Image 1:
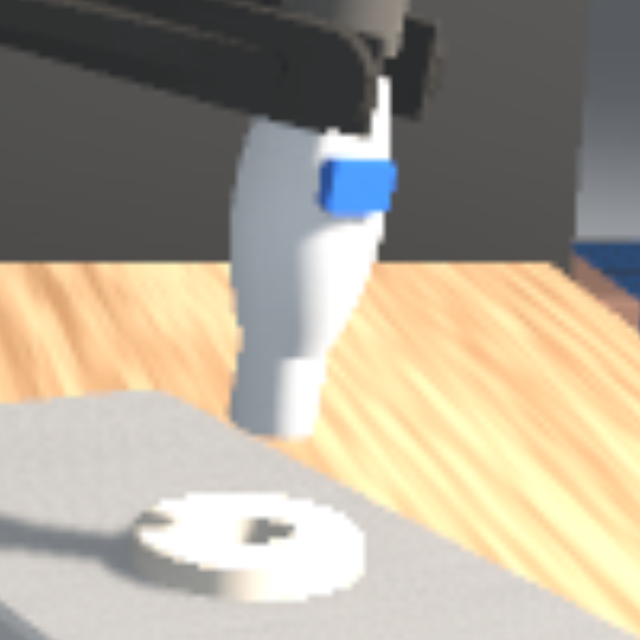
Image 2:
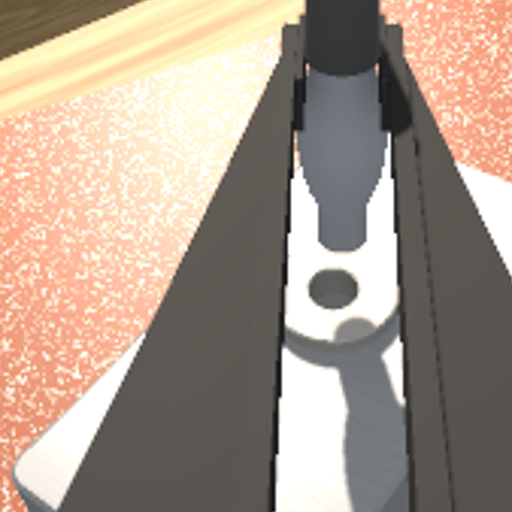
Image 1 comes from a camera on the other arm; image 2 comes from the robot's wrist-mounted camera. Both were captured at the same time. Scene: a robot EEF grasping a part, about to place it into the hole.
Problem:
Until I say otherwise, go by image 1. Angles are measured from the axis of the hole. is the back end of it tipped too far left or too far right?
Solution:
right

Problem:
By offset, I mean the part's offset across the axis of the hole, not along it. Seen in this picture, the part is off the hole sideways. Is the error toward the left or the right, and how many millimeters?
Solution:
Toward the right, 1.8 mm

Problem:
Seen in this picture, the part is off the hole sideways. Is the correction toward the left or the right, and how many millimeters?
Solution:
Toward the left, 1.8 mm

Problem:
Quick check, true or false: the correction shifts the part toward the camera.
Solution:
False

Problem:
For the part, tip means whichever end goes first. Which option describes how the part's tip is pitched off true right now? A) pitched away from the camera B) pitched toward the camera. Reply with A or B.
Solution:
A

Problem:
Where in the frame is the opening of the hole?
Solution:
(247, 527)

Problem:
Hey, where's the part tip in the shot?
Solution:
(270, 424)

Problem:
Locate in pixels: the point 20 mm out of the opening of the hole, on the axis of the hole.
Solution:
(255, 327)

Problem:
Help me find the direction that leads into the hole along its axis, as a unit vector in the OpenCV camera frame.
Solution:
[-0.06, 0.98, 0.19]

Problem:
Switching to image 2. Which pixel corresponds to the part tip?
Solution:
(342, 237)

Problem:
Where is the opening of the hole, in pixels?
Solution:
(333, 288)

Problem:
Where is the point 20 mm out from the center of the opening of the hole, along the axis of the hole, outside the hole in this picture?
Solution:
(332, 217)

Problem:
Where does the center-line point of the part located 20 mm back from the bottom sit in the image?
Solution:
(342, 145)

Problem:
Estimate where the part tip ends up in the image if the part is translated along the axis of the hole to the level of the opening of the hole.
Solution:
(342, 276)

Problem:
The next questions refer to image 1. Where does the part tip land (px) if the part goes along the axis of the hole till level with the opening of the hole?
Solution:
(264, 537)
